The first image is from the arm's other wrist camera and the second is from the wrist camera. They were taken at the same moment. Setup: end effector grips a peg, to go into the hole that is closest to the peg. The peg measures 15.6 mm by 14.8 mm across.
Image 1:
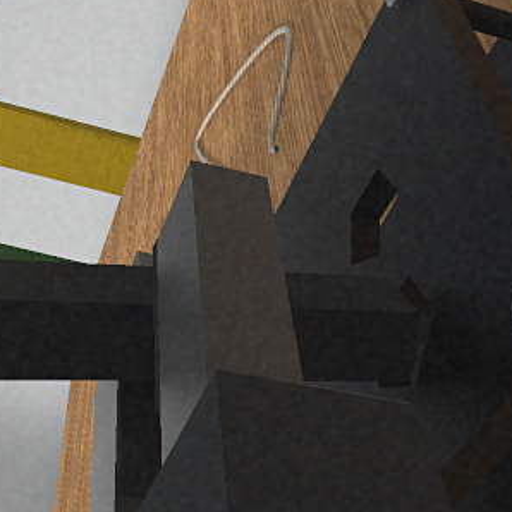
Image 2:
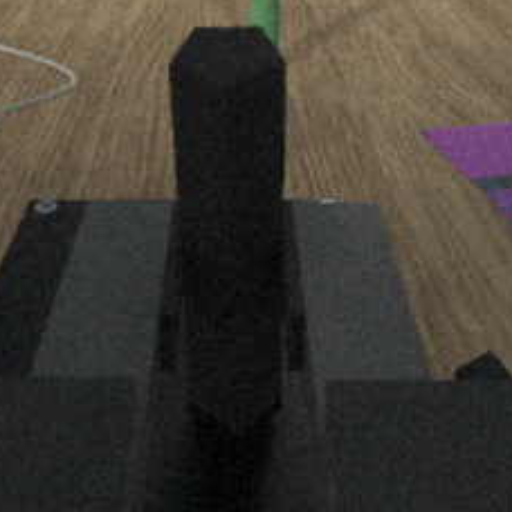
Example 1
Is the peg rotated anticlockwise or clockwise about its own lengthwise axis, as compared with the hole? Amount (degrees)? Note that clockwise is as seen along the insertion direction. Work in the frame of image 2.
Clockwise, 1°
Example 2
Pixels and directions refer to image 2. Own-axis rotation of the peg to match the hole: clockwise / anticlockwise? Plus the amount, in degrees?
Anticlockwise, 1°
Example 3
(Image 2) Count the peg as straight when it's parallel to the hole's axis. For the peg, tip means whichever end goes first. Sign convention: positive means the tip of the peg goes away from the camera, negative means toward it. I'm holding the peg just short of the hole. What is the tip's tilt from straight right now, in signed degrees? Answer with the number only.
13
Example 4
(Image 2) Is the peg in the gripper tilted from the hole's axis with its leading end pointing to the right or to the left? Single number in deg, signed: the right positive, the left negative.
1
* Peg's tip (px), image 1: [390, 333]
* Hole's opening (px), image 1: [401, 336]
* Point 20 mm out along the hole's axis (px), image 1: [271, 305]
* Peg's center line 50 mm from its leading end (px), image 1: [46, 326]
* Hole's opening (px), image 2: [234, 396]
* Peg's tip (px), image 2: [235, 387]
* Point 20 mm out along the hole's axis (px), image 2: [235, 296]
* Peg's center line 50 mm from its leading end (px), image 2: [230, 165]
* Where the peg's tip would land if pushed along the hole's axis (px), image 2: [235, 397]
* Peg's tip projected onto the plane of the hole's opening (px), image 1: [402, 336]
